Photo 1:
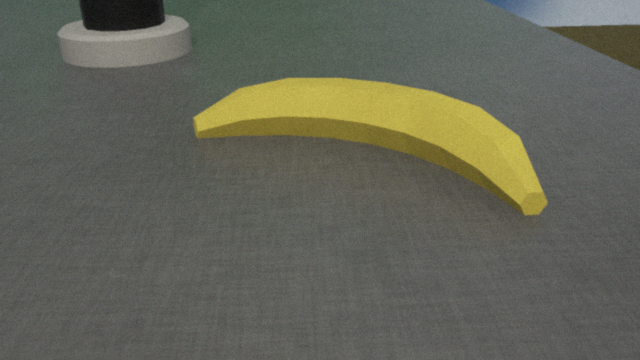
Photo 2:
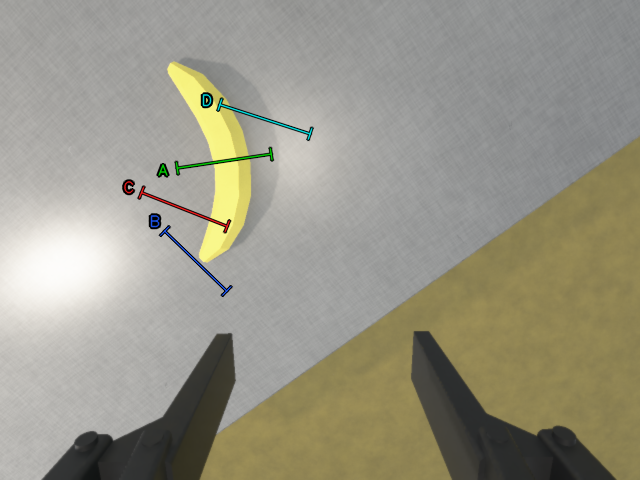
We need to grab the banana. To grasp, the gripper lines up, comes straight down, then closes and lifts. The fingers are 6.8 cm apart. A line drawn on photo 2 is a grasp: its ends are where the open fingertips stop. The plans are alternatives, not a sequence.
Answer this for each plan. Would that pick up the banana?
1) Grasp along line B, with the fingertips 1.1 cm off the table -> No
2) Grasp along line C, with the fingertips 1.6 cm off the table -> No
